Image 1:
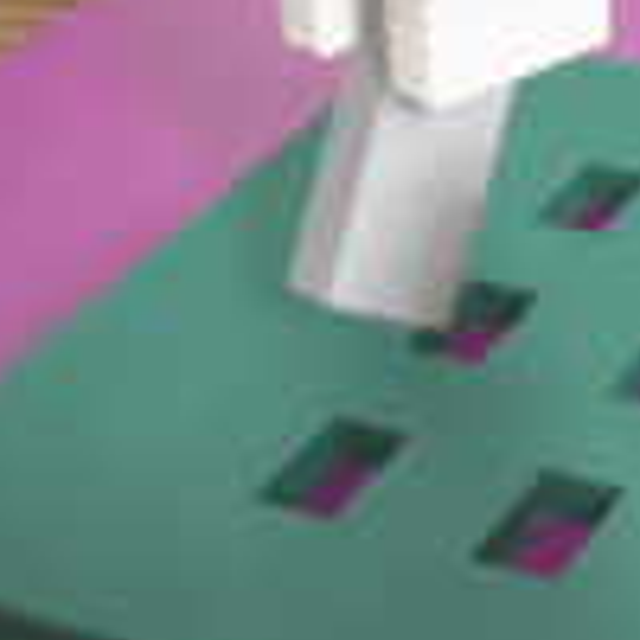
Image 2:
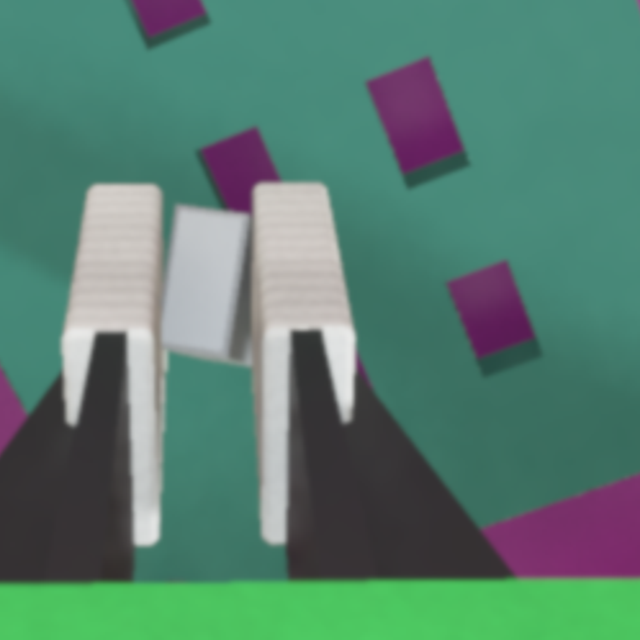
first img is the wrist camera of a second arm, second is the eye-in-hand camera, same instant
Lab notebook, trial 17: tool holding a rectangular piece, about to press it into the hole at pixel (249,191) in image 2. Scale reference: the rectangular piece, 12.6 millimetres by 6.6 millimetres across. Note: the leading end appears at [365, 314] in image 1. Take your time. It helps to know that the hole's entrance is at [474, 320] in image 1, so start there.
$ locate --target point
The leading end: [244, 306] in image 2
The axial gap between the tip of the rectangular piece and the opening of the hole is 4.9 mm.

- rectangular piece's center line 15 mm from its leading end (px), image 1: [412, 144]
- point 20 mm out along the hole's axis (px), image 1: [464, 116]
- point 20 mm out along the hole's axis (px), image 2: [255, 272]
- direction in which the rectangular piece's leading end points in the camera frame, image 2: [0.14, 0.08, 0.99]
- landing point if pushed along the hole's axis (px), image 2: [242, 285]
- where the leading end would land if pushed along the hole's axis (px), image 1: [368, 364]
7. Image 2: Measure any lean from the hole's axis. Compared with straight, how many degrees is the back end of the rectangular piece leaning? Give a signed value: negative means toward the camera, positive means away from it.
-31°
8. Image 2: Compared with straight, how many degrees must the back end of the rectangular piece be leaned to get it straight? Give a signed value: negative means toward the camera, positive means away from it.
+31°
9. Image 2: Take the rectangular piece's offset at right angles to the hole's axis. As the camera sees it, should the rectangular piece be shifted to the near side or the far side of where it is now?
the near side
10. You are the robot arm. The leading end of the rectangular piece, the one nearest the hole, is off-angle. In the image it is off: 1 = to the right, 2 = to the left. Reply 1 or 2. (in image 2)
1
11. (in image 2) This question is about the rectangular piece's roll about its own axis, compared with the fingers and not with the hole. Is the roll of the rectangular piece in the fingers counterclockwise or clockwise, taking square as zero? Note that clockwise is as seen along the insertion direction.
clockwise
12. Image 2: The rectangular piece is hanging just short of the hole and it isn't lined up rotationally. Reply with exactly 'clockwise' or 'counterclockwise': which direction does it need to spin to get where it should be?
counterclockwise
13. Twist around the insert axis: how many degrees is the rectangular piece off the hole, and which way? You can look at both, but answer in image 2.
30°, clockwise
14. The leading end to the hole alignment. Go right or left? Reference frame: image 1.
right
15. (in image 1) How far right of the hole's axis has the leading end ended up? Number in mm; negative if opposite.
-9
